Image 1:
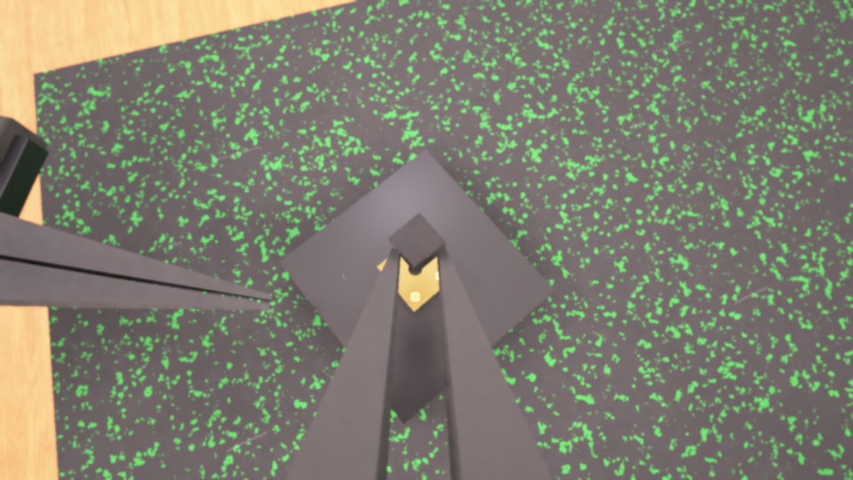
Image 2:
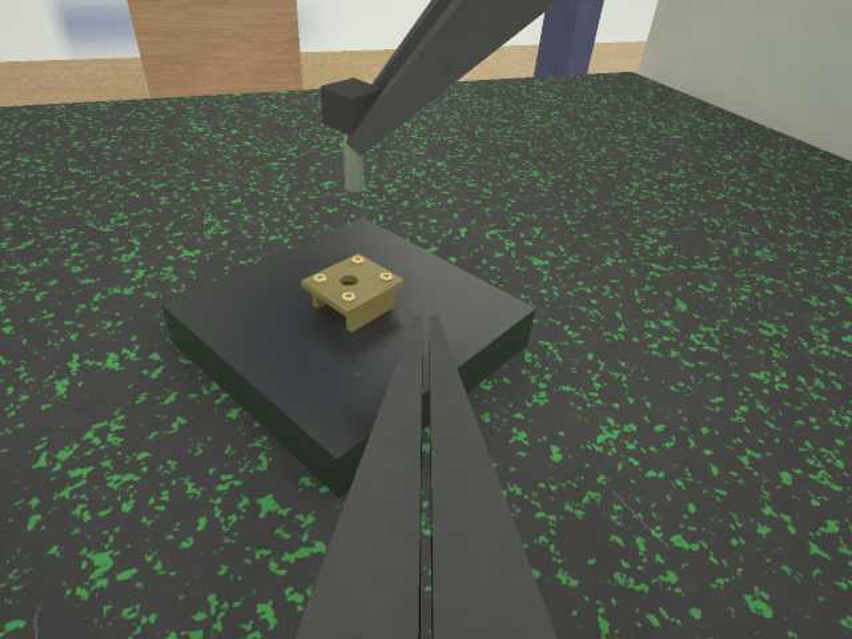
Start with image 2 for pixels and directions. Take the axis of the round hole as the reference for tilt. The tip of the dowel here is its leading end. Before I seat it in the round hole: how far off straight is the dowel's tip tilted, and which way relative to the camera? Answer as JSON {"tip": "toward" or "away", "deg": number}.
{"tip": "away", "deg": 2}
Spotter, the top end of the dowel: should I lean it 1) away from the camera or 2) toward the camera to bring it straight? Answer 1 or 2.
1
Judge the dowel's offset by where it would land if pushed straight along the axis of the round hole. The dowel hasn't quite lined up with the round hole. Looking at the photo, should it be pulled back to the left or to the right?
It should be pulled back to the left.
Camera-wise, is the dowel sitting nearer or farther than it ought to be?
farther
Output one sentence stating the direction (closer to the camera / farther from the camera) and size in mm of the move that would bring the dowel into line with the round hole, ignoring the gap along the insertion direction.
Move it 2.8 mm closer to the camera.
